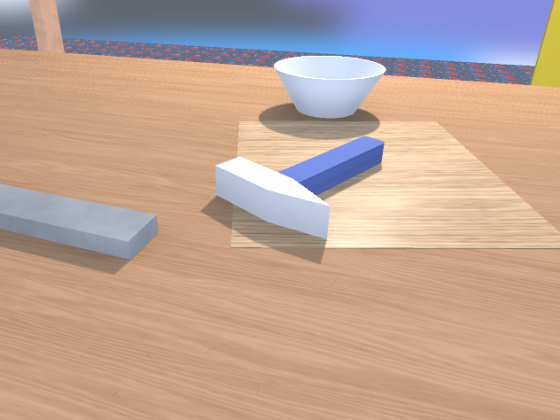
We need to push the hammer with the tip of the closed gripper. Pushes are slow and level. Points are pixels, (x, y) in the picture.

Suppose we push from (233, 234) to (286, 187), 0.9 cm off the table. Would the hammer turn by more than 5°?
Yes
